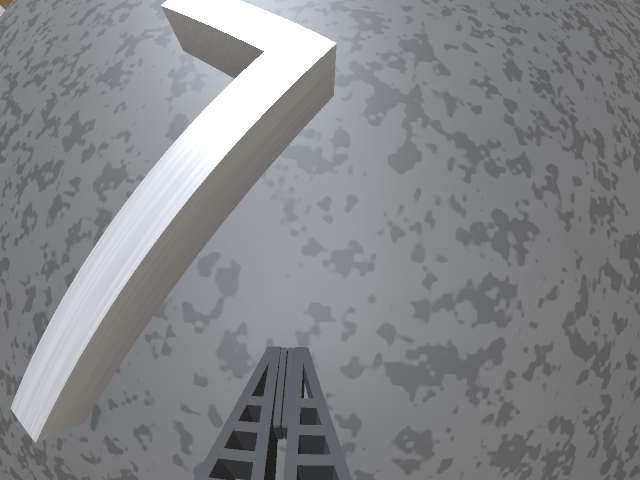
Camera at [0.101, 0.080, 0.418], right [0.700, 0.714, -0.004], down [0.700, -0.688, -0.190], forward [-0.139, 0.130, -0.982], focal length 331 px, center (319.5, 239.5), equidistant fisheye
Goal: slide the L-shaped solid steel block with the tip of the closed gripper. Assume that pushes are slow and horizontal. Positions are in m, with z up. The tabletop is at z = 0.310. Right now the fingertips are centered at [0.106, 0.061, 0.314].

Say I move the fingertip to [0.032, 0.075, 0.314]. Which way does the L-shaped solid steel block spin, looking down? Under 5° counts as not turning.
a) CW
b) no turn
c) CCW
b

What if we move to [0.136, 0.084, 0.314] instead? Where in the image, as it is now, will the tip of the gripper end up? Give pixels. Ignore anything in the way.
[407, 372]
